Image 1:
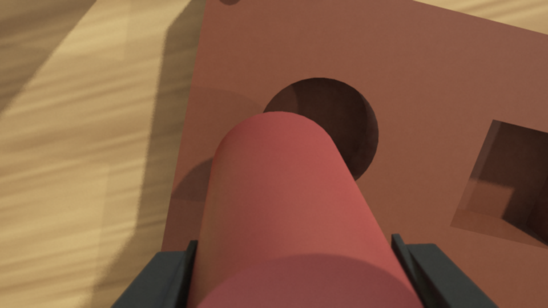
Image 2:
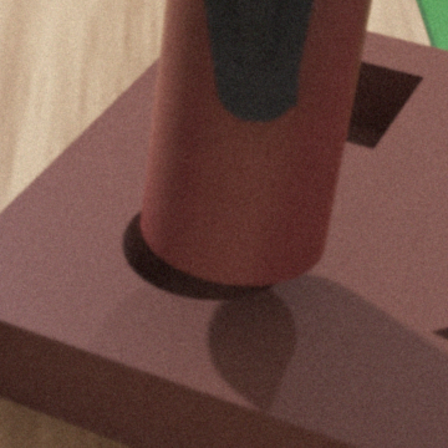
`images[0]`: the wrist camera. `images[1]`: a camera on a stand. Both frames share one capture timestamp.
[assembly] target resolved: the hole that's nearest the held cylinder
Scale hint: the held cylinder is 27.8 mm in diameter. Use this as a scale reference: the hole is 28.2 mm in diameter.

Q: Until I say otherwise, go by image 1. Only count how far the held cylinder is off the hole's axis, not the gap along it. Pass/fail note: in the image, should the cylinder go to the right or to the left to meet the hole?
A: To the right

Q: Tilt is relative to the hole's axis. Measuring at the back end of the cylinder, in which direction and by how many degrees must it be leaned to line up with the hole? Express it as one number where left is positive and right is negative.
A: +4°

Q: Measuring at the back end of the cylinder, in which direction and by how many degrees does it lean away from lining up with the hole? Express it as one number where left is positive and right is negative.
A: -4°

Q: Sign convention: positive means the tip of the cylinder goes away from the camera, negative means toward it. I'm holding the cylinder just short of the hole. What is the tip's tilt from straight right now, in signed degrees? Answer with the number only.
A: -5

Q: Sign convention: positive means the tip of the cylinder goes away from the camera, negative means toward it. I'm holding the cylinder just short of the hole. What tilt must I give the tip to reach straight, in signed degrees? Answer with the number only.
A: 5

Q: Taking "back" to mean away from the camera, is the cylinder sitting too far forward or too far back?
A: too far back

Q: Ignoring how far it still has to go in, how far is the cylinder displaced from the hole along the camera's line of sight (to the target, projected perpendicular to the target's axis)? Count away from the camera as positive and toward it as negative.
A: +4.1 mm
